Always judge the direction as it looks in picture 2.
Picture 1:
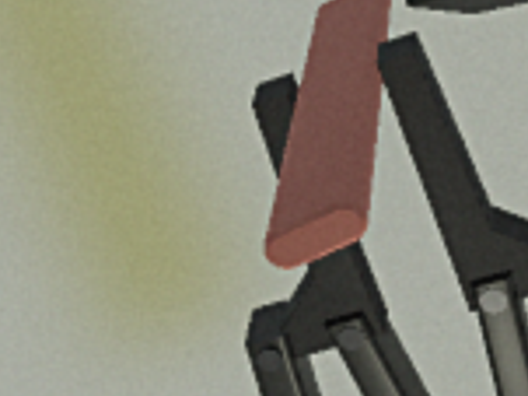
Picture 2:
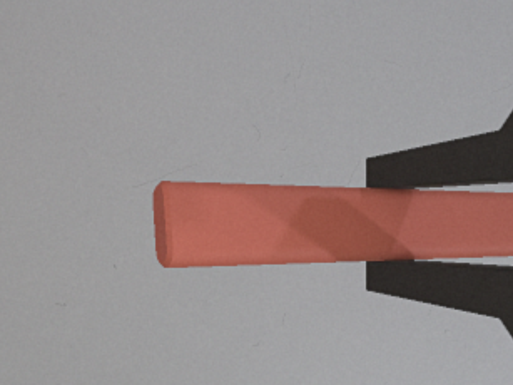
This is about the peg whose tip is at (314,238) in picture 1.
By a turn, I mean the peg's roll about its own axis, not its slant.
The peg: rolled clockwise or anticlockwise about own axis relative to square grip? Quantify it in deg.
9 degrees anticlockwise
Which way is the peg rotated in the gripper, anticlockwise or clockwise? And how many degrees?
9 degrees anticlockwise
